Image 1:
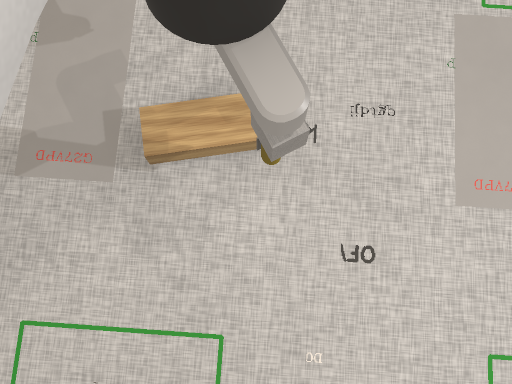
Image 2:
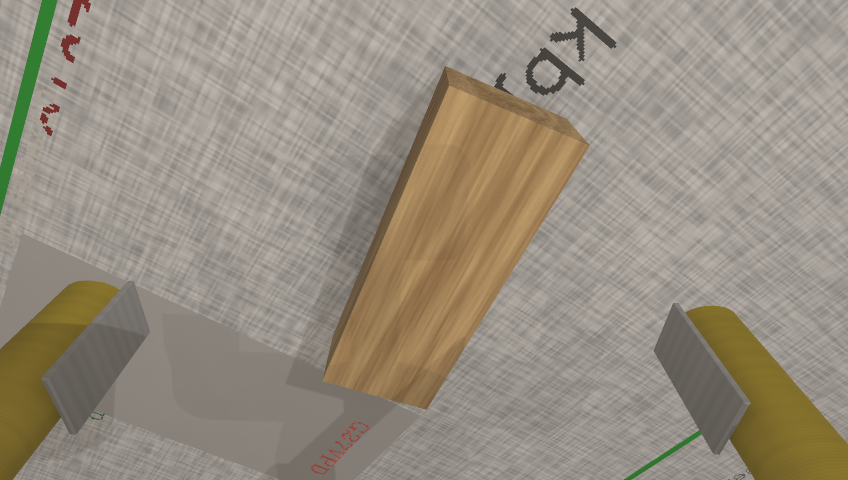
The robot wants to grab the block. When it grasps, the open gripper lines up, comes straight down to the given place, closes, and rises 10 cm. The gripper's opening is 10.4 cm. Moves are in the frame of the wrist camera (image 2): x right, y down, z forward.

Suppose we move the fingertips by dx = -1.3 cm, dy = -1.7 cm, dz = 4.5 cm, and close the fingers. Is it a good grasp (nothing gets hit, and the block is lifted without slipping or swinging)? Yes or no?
Yes
